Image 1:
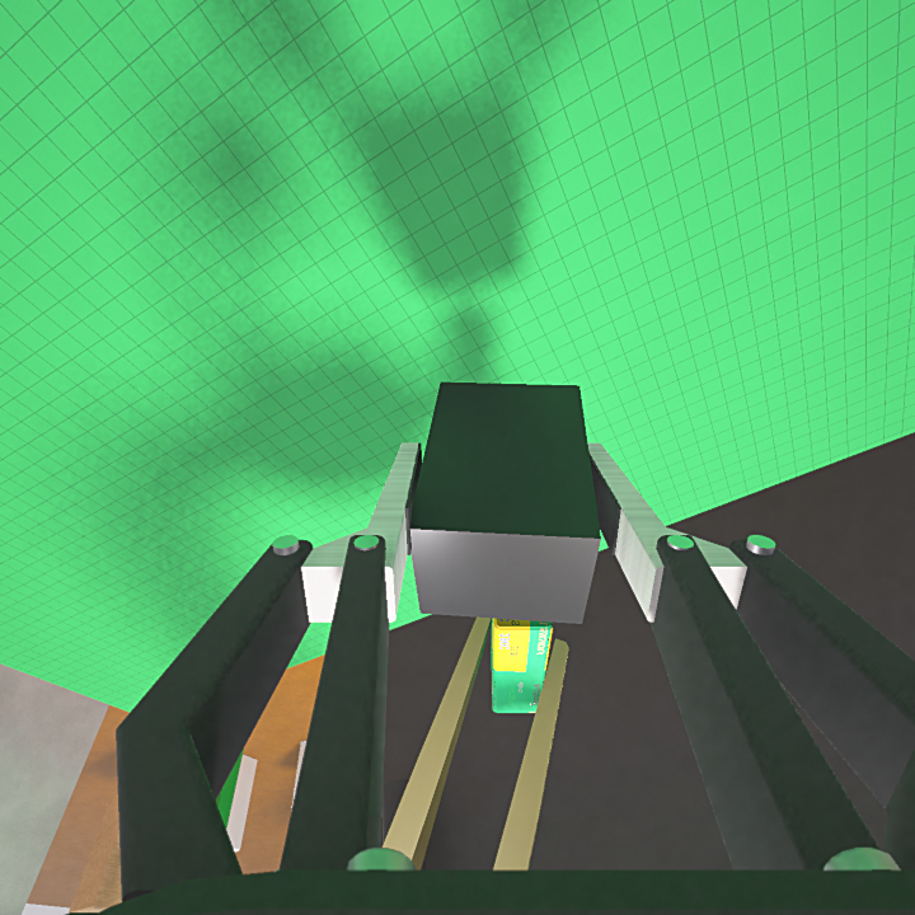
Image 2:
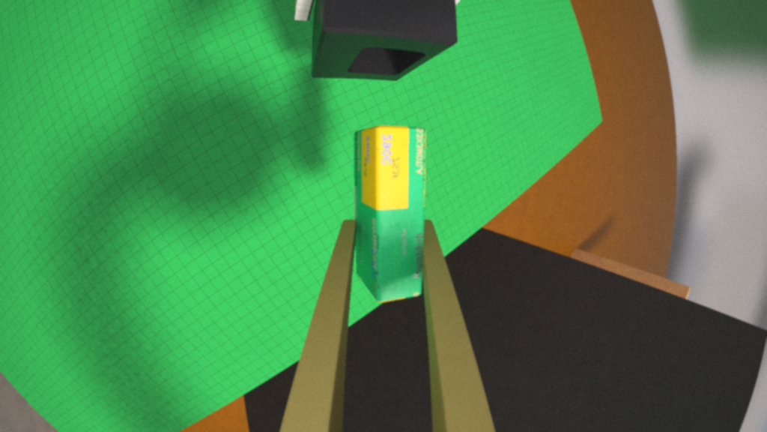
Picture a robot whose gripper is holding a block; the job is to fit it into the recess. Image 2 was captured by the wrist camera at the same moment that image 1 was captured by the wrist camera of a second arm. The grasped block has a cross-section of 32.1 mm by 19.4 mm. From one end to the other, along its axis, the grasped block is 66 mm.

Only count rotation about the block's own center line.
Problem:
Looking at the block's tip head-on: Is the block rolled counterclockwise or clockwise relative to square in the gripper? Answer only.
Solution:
Counterclockwise
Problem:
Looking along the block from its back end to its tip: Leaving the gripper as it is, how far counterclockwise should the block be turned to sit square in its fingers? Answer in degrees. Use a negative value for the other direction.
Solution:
21
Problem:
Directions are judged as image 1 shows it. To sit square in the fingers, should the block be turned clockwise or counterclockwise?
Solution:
Clockwise
